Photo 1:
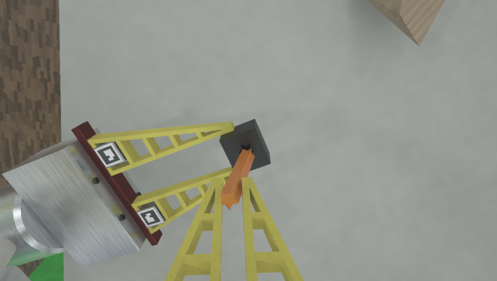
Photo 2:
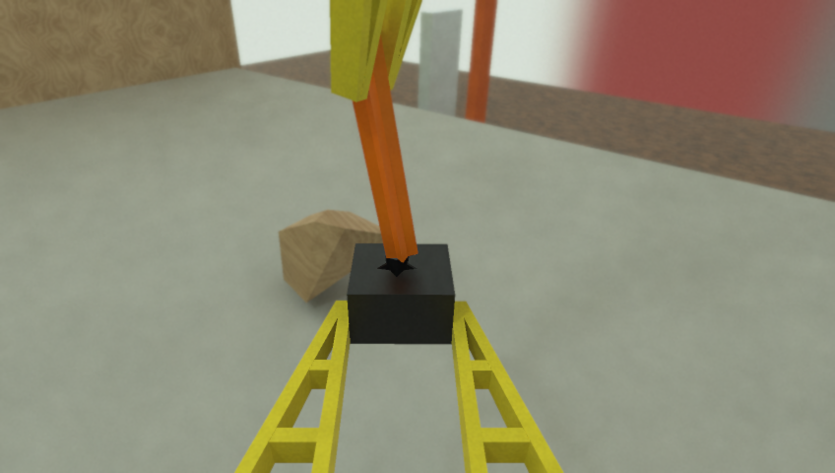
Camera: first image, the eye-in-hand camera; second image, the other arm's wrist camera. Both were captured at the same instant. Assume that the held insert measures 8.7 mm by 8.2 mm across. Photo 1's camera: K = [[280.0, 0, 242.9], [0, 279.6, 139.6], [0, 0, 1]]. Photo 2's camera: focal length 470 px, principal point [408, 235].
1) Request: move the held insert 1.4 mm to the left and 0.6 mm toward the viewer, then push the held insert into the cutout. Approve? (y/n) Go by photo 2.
No. Tilt the held insert's back end 9.2 degrees to the right and 3.2 degrees away from the viewer, pivoting on its tip. Turn it 2.3 degrees clockwise, as seen from its back end. Then make that move, and guide it straight in.
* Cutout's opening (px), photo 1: [246, 150]
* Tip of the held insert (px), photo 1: [247, 154]
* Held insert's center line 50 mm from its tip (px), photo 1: [232, 189]
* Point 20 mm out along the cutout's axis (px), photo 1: [245, 165]
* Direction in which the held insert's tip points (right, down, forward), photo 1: [0.15, -0.27, 0.95]
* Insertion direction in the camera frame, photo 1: [0.04, -0.39, 0.92]
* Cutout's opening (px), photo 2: [396, 264]
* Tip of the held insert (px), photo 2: [402, 253]
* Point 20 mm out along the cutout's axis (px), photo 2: [396, 199]
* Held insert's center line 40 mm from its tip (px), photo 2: [374, 110]
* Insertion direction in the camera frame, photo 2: [-0.01, 0.86, 0.51]
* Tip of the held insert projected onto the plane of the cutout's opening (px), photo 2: [402, 263]
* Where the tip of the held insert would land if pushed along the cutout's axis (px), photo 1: [247, 152]
